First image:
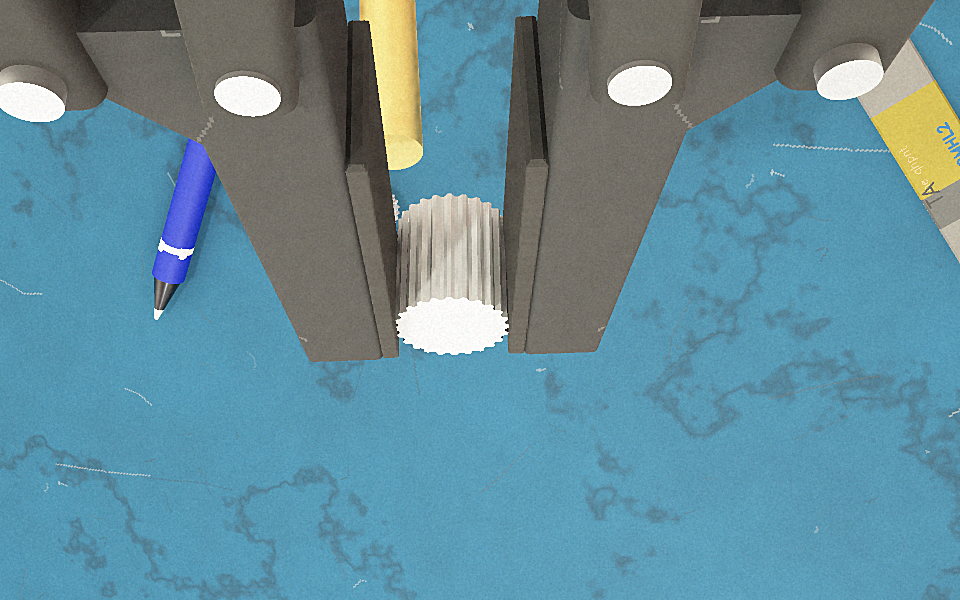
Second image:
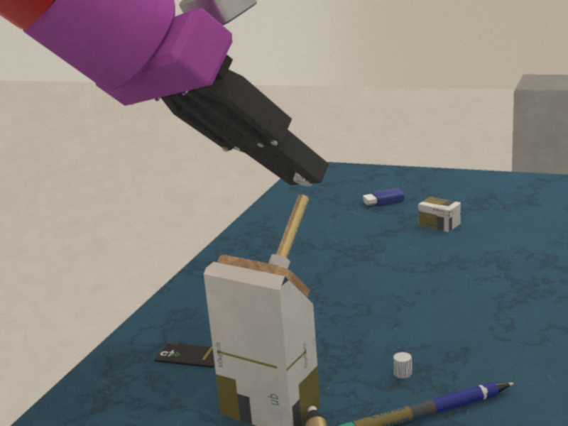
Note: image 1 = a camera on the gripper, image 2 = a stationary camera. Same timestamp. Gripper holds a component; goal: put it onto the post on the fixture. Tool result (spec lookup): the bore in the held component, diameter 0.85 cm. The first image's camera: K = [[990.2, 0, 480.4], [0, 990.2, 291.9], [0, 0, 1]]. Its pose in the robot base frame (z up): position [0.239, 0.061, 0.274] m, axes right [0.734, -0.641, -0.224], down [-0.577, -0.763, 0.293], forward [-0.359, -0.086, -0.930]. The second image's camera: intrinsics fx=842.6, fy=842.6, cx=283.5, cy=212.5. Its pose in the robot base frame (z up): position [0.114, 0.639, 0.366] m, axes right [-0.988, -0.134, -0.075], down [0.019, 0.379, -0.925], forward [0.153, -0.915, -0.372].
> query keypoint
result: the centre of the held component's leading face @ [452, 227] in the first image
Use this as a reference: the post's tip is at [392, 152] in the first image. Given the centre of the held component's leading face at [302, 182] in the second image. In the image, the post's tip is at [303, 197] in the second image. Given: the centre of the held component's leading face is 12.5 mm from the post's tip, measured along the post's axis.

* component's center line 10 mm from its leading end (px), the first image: [451, 293]
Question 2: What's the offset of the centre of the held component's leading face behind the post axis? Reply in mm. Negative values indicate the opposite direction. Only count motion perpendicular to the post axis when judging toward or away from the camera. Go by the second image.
5.5
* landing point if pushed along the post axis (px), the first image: [446, 146]
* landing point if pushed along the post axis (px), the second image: [296, 197]
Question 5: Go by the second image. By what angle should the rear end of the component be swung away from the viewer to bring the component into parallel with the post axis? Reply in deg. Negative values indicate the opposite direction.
6
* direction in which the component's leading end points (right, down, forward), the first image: [-0.01, -0.85, 0.53]
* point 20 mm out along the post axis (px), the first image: [397, 283]
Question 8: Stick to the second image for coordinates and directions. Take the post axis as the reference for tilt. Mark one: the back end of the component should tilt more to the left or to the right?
right
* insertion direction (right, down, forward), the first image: [-0.07, -0.89, 0.46]
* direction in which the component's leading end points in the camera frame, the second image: [-0.31, 0.92, -0.24]
